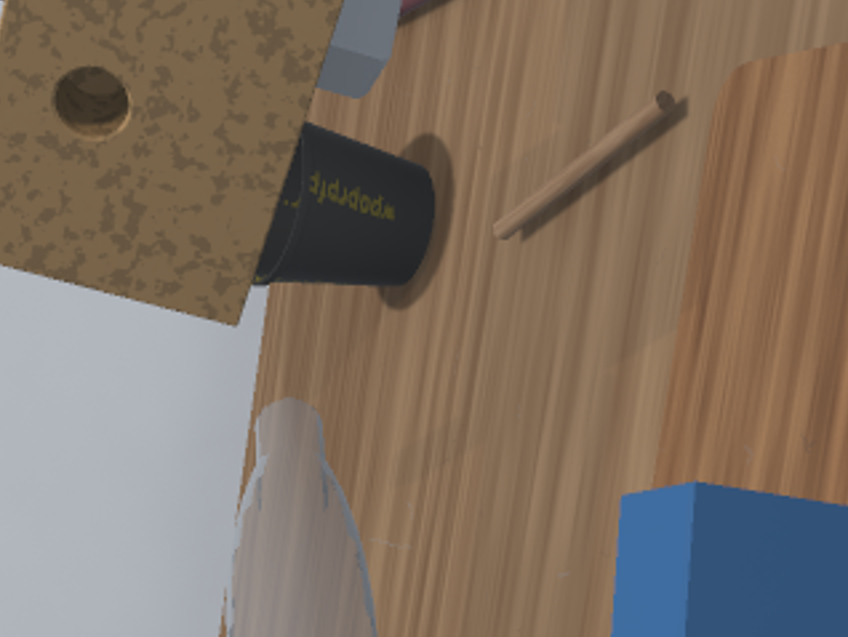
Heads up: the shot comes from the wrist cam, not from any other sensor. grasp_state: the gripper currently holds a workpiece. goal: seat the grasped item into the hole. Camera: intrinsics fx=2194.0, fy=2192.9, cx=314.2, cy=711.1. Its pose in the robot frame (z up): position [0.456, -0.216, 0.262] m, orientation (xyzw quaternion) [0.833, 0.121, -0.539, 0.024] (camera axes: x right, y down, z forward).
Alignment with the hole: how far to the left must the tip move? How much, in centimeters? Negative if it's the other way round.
1.8

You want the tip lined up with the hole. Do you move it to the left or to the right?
left

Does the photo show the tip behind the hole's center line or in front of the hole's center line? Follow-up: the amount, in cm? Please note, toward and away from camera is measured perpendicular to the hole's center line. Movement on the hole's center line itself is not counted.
behind, 2.2 cm

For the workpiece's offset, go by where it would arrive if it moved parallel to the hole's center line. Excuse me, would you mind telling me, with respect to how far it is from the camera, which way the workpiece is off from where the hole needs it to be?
Too far from the camera

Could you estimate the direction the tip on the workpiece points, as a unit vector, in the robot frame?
[-0.84, 0.49, -0.22]

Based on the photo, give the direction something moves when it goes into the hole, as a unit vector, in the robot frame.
[-0.83, 0.51, -0.25]

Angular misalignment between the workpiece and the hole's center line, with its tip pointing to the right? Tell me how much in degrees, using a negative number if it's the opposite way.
-1.9

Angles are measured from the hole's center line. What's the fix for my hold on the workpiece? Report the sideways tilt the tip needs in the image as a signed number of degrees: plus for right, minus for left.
1.9°

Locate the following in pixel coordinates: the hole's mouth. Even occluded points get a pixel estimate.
[91, 104]

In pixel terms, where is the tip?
[288, 426]

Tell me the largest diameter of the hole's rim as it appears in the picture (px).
75 px

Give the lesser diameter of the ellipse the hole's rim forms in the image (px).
68 px

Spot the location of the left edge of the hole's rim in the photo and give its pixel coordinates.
[54, 100]

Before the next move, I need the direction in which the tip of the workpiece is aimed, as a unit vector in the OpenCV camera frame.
[-0.04, -0.65, 0.76]

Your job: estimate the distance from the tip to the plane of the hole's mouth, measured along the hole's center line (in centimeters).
1.2 cm

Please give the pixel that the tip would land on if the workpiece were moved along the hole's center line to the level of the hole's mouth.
[288, 352]
